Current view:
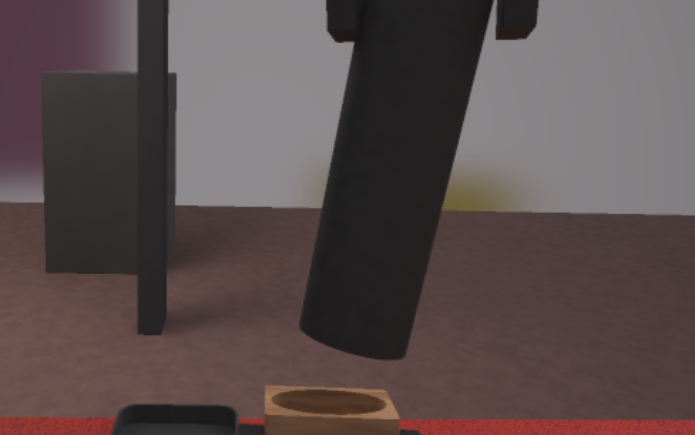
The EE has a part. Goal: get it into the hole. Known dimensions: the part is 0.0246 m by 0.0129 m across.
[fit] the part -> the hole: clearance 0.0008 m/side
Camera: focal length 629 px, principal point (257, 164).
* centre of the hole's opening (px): (328, 401)
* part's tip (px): (351, 339)
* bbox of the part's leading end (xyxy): [299, 319, 405, 360]
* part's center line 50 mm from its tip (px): (398, 124)
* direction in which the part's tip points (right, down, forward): [-0.16, 0.95, 0.26]
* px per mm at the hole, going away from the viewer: 1.7
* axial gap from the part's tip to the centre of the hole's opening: 14.0 mm
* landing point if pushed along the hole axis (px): (349, 400)
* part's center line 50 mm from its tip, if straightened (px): (358, 117)

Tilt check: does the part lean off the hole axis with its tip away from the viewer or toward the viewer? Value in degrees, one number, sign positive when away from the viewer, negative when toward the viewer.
13

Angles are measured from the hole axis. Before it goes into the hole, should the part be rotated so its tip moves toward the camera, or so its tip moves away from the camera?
It should be rotated so its tip moves toward the camera.

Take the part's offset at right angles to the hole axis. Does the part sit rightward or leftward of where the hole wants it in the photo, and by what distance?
Rightward, 4.6 mm

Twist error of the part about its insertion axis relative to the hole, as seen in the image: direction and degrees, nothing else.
clockwise 14°

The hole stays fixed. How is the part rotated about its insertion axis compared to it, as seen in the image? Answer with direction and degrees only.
clockwise 14 degrees

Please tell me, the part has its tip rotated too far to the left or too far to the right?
Too far to the left.

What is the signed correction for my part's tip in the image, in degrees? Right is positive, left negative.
9°

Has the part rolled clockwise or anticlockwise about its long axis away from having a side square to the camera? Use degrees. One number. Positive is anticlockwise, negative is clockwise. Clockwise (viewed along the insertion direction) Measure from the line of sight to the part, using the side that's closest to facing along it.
-2
